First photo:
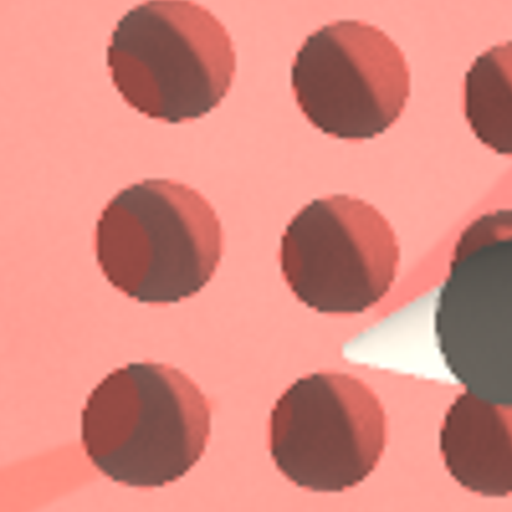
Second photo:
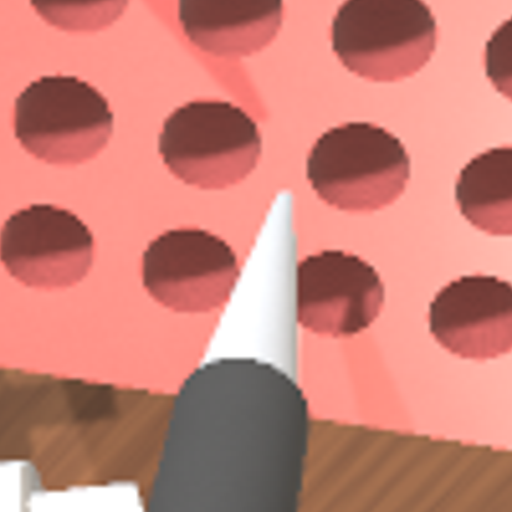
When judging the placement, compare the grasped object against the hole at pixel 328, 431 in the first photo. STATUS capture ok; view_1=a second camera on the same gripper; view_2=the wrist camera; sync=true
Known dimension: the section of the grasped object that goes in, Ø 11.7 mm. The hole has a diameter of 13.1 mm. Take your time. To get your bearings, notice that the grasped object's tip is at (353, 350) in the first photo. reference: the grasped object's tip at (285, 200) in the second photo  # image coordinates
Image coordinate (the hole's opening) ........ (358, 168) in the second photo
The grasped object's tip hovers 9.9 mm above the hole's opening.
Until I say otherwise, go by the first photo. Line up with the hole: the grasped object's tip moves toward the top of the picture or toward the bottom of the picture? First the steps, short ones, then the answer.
Tip at (353, 350), hole at (328, 431)
Gap along the axis ≈ 9.9 mm
Pushed straight in, it lands at (329, 348)
Its miss has a component of 83.4 px toward the top of the picture
Scale that way ≈ 9.31 px/mm
Offset = 83.4 / 9.31 = 9.0 mm
Final answer: down
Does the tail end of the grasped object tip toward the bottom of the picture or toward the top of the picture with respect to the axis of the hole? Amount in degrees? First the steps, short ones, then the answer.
Tip at (353, 350)
30 mm back along its center line: (450, 334)
If it were straight, that would be at (441, 355)
The difference has a component of 21.7 px toward the top of the picture
At about 11.17 px/mm, that's 21.7 / 11.17 = 1.9 mm
Its tail end leans asin(1.9 / 30) = 4° that way, so its tip points toward the bottom of the picture
Final answer: up, 4°
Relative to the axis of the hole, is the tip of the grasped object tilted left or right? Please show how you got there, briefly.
Tip at (353, 350)
30 mm back along its center line: (450, 334)
If it were straight, that would be at (441, 355)
The difference has a component of 9.7 px right
At about 10.75 px/mm, that's 9.7 / 10.75 = 0.9 mm
Its tail end leans asin(0.9 / 30) = 2° that way, so its tip points left
Final answer: left
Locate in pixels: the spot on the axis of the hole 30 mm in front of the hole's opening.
(408, 449)
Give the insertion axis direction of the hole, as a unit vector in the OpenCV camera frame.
[-0.43, 0.02, 0.90]
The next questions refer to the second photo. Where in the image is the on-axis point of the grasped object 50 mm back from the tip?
(237, 439)
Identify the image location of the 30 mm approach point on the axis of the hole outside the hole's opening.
(358, 299)
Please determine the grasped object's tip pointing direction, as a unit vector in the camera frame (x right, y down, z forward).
[0.15, -0.34, 0.93]
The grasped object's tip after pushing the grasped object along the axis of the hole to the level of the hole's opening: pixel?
(287, 160)
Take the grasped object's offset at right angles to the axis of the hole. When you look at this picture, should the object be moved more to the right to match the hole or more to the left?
right
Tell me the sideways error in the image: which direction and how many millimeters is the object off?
Left, 8.9 mm
